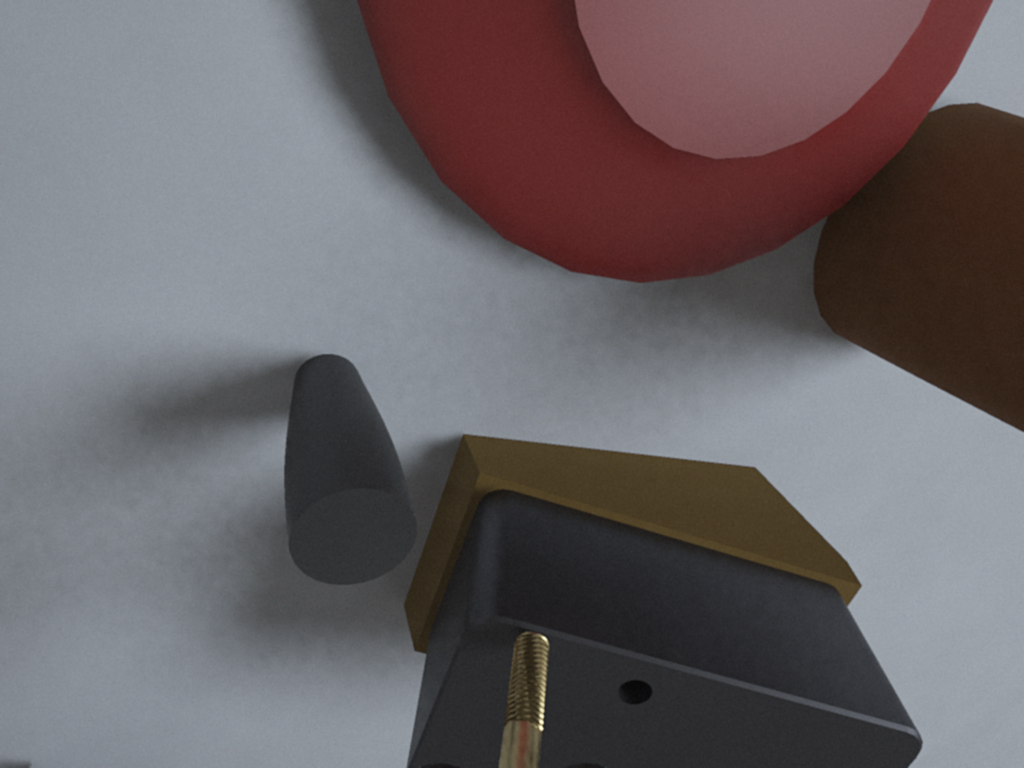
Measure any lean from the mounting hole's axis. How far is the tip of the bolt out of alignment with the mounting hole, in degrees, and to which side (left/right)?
5 degrees, right
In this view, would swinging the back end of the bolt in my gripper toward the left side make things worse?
Yes
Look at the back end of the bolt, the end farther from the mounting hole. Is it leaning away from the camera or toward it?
Away
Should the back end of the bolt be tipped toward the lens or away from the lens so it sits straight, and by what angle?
Toward the lens, 5°
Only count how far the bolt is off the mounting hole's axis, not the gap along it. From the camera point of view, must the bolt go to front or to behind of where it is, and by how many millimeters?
To behind, 15.2 mm
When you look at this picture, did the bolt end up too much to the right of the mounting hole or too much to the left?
left
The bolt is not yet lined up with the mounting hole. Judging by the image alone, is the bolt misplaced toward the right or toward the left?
Toward the left
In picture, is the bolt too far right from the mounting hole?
No
